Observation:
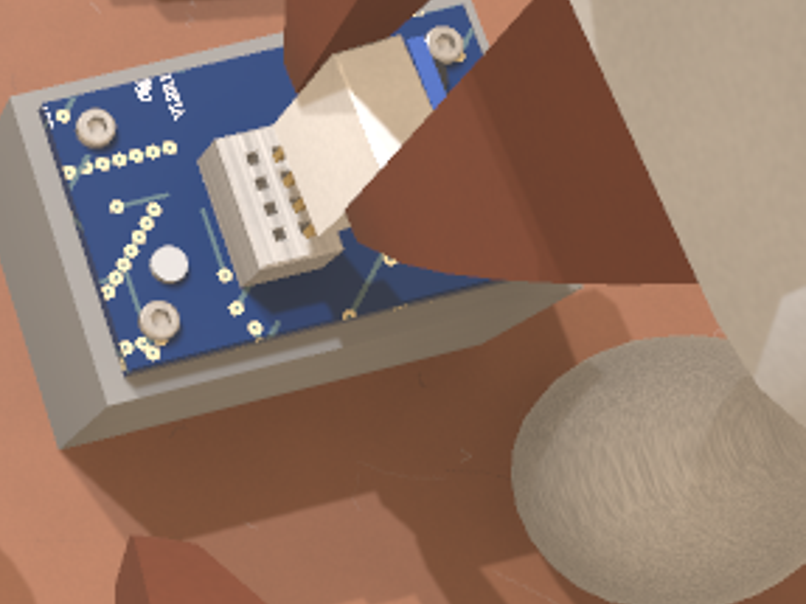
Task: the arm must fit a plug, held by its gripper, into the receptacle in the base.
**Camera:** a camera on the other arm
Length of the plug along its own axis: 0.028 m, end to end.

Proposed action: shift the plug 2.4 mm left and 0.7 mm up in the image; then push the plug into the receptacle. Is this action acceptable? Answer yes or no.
No. Turn the plug 3 degrees clockwise, as seen from its back end. Then make that move, and slide it straight in.
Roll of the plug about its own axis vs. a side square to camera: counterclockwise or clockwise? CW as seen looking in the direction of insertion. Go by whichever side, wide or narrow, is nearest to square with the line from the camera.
clockwise
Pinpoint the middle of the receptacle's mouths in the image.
(280, 193)
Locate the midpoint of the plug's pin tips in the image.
(305, 191)
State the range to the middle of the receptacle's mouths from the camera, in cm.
23.0 cm
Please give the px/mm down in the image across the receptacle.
7.5
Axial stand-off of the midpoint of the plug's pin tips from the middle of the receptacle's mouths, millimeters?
2.2 mm
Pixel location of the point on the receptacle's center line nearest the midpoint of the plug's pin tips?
(286, 187)
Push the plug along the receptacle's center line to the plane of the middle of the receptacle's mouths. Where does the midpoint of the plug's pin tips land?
(299, 197)
